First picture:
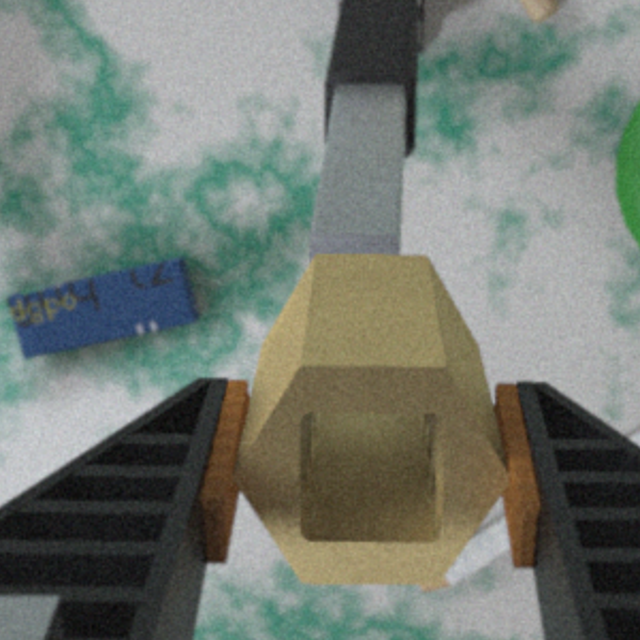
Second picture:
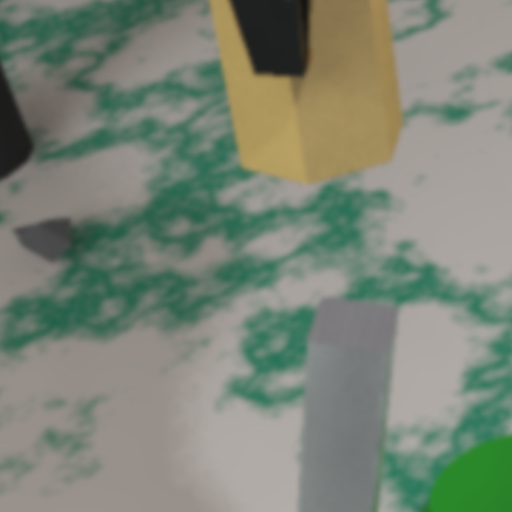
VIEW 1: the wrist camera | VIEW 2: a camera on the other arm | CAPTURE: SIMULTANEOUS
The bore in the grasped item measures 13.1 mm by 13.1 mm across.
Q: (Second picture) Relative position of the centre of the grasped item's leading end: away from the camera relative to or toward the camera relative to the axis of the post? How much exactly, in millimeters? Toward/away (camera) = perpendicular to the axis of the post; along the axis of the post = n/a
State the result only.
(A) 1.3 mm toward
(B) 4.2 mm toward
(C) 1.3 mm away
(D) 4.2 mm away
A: D
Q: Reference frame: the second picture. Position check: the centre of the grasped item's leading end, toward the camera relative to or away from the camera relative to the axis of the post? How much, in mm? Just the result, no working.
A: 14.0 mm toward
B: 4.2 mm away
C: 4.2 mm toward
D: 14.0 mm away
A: B
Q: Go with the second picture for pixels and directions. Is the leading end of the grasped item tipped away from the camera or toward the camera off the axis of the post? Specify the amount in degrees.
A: toward, 4°
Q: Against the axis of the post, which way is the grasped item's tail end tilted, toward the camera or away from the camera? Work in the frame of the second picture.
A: away
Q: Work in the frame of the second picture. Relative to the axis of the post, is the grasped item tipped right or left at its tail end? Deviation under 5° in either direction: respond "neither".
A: left
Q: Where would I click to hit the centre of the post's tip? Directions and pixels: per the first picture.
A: x=354, y=273
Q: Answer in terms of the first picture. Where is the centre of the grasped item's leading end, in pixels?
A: x=370, y=343
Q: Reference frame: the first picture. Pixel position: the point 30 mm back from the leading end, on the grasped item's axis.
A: x=371, y=453
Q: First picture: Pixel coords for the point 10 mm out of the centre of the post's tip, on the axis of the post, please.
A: x=350, y=309
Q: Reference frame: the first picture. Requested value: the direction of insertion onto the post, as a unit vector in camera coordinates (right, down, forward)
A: [0.04, -0.53, 0.84]
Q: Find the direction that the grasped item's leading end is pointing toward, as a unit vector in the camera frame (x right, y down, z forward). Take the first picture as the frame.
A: [0.00, -0.35, 0.94]
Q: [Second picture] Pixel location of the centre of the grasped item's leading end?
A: x=324, y=146
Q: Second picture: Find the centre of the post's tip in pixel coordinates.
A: x=354, y=324
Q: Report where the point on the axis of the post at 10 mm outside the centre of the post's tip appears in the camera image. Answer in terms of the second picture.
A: x=358, y=271
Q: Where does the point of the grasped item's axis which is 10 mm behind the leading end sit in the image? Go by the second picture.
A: x=314, y=84
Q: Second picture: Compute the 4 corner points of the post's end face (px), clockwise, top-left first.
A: x=321, y=295, x=399, y=306, x=388, y=353, x=306, y=342
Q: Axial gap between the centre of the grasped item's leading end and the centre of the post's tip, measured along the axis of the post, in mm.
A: 29.2 mm
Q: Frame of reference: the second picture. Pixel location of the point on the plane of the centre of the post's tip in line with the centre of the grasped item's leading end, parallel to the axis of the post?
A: x=314, y=305
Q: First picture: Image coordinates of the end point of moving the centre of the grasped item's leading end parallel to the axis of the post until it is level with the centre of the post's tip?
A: x=378, y=230
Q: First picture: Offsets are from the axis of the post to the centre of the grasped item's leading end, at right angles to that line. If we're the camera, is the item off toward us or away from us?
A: toward us
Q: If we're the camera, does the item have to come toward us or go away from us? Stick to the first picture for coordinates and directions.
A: away from us
